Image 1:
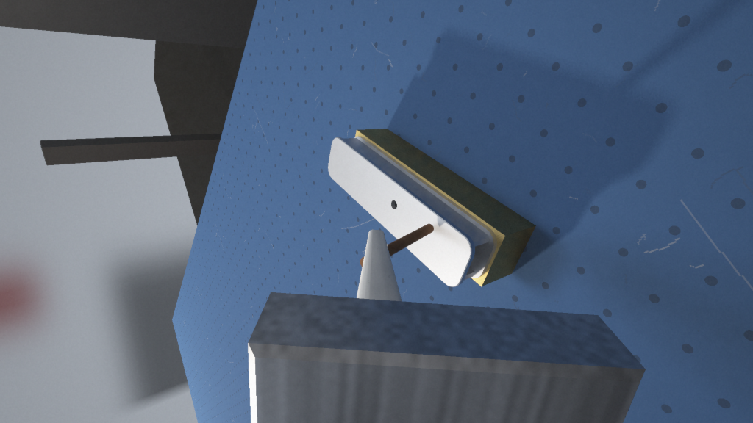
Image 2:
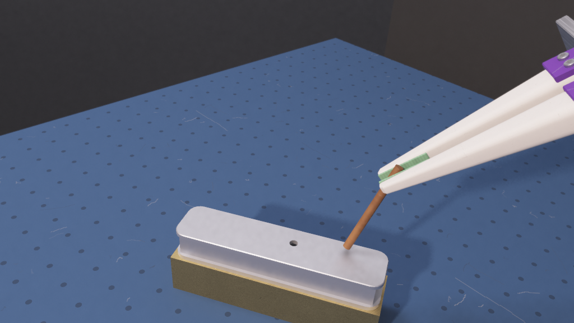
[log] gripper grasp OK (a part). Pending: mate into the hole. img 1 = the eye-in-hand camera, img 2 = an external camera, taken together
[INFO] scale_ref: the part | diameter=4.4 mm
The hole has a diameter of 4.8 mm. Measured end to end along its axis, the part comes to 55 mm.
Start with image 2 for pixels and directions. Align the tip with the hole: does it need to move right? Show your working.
Tip at (346, 246), hole at (293, 243)
Gap along the axis ≈ 2.6 mm
Pushed straight in, it lands at (346, 250)
Its miss has a component of 52.8 px right
Scale that way ≈ 1.82 px/mm
Offset = 52.8 / 1.82 = 29.0 mm
=> No
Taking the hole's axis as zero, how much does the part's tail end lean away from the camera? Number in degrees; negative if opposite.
7
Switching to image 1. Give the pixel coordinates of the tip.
(429, 228)
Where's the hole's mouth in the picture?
(394, 204)
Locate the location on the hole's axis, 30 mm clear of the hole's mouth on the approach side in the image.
(345, 214)
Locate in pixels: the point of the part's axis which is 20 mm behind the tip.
(410, 238)
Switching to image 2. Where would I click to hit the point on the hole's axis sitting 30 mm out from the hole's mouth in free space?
(297, 200)
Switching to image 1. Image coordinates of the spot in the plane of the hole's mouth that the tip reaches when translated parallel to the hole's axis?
(433, 227)
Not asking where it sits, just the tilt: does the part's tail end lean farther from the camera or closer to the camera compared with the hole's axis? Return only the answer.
Closer
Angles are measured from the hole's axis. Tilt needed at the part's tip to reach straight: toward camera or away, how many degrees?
Toward, 21°
